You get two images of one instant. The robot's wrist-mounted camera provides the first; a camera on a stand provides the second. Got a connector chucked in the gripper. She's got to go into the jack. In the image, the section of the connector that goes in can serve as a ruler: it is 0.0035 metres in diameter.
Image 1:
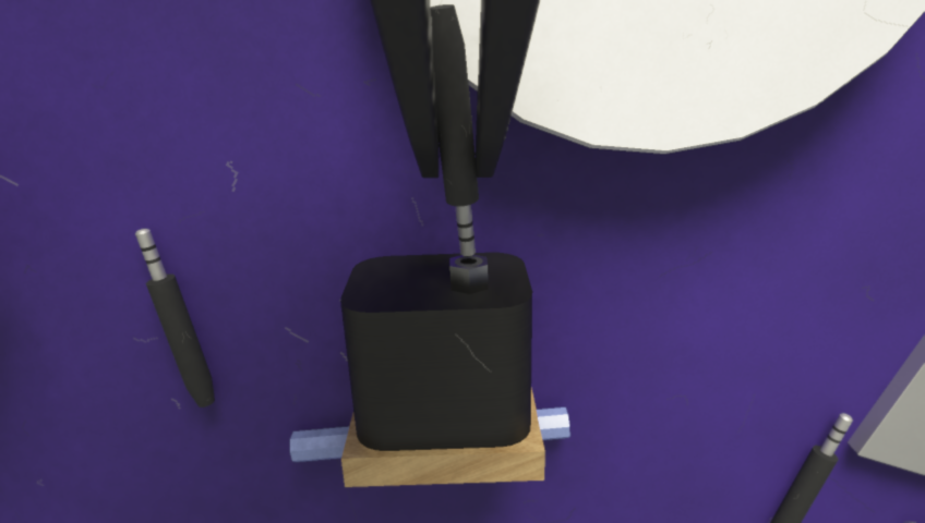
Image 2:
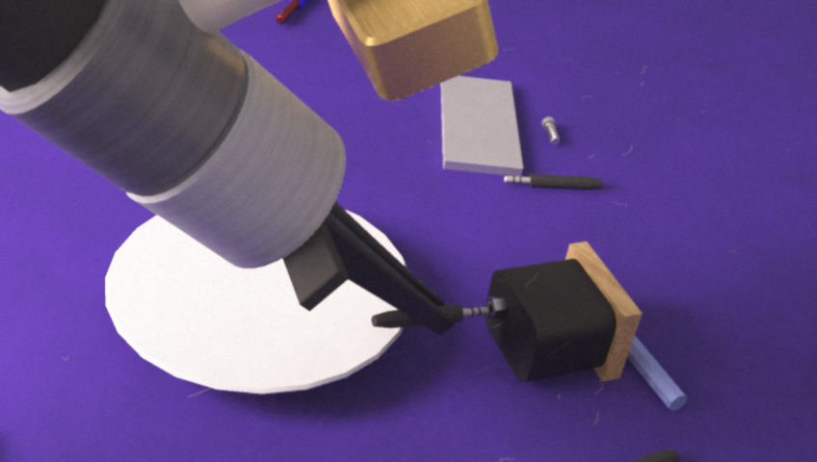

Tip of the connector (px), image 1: [468, 254]
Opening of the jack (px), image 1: [468, 261]
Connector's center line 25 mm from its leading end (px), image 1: [457, 151]
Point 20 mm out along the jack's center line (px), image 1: [465, 175]
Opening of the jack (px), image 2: [490, 308]
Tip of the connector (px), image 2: [487, 310]
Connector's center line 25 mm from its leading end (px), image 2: [435, 315]
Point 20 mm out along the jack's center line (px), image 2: [446, 315]
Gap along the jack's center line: 1 mm
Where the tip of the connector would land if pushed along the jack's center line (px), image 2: [490, 310]
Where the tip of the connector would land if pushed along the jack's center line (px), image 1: [468, 259]
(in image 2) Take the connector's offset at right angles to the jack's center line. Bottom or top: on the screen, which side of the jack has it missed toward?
bottom
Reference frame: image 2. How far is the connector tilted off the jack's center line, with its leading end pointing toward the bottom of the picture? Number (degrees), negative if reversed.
+4
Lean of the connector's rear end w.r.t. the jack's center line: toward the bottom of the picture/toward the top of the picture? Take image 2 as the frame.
Up
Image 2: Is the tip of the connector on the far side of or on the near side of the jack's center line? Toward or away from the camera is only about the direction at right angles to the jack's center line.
Far side
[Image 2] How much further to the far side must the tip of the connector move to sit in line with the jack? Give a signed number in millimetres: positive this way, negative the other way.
-1
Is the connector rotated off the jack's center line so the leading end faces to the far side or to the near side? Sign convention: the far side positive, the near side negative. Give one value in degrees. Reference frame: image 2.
+9
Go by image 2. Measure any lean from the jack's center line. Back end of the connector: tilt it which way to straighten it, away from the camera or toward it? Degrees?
Away from the camera, 9°
